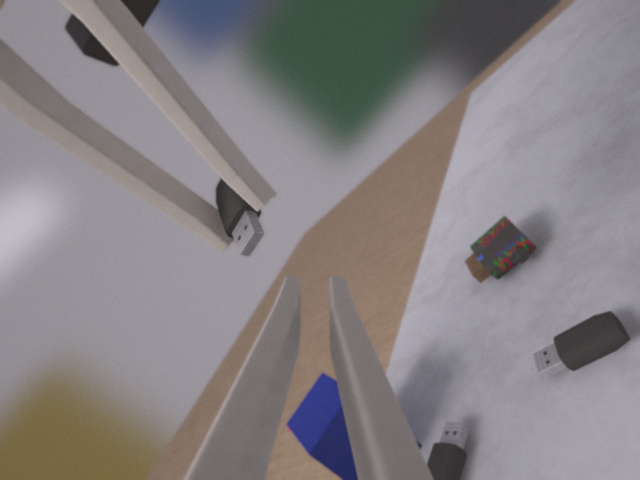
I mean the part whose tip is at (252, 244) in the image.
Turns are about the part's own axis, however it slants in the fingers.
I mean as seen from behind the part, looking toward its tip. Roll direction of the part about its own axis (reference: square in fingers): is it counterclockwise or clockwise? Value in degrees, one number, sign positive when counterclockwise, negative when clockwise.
-10.3
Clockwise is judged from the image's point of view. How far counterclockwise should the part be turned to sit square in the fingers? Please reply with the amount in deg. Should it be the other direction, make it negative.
-10.3
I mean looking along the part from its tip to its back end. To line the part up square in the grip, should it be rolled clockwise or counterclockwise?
Clockwise
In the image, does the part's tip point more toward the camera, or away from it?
Toward
